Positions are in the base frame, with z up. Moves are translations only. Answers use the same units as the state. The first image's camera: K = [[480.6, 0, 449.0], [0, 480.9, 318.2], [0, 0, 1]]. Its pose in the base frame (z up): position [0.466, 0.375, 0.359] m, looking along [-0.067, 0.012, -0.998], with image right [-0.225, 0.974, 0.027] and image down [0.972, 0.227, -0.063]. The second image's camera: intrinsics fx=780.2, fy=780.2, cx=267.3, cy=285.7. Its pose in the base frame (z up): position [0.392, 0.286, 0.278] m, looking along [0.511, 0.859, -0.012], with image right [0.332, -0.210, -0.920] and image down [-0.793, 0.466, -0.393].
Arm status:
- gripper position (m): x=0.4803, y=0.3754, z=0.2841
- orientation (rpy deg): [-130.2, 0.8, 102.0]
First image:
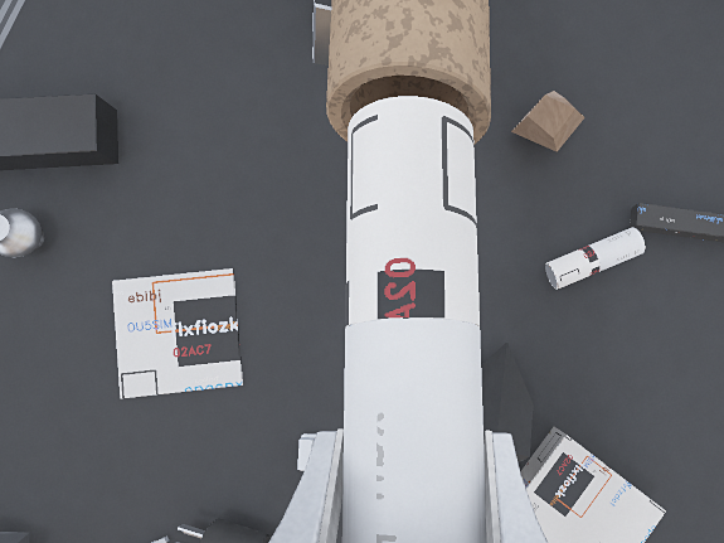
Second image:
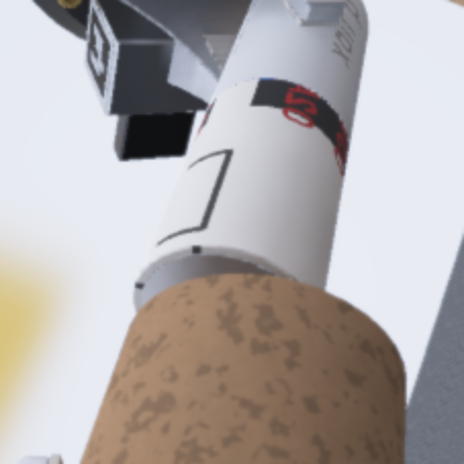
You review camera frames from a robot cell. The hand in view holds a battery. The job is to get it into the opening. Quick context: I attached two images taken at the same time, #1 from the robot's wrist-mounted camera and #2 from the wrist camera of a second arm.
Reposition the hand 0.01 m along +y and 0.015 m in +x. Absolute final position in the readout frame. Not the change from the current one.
x=0.4953, y=0.3854, z=0.2841
